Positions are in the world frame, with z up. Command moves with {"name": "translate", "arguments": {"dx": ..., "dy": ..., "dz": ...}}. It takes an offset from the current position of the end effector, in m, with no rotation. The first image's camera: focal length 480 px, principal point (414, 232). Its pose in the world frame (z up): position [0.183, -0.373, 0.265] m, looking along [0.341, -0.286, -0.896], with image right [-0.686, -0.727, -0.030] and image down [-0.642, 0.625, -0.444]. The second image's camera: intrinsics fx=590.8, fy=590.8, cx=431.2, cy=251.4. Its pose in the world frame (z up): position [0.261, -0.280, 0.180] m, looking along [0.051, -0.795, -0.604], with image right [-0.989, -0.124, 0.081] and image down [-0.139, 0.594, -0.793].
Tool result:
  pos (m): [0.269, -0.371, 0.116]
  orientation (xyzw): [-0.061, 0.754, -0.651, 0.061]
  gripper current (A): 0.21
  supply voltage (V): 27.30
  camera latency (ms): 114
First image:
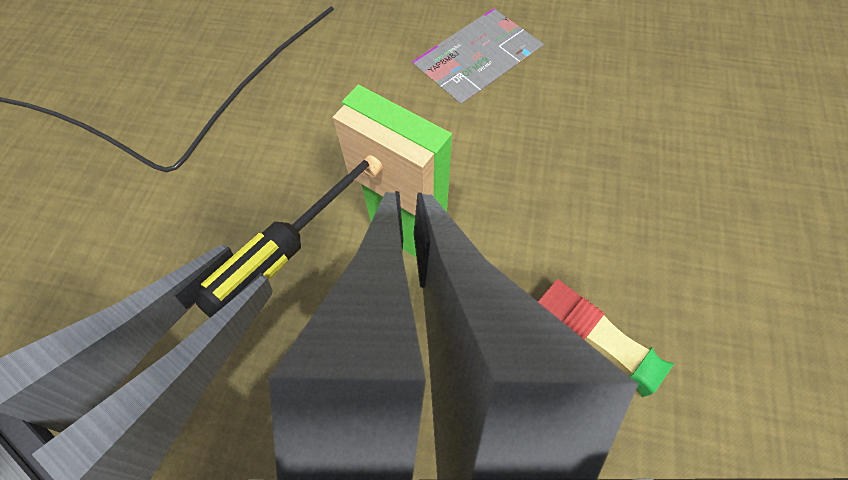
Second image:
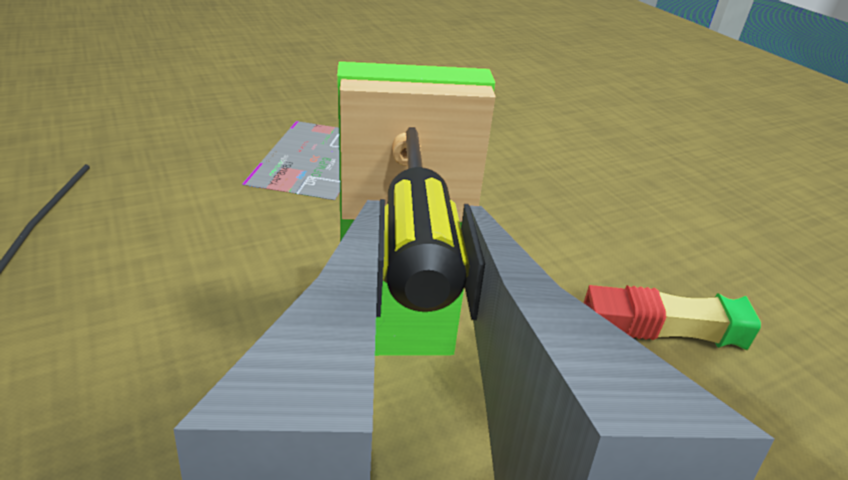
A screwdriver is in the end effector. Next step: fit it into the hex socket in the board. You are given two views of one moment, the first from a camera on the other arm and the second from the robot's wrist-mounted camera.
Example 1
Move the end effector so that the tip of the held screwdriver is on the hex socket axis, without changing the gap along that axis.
{"name": "translate", "arguments": {"dx": 0.001, "dy": 0.000, "dz": -0.007}}
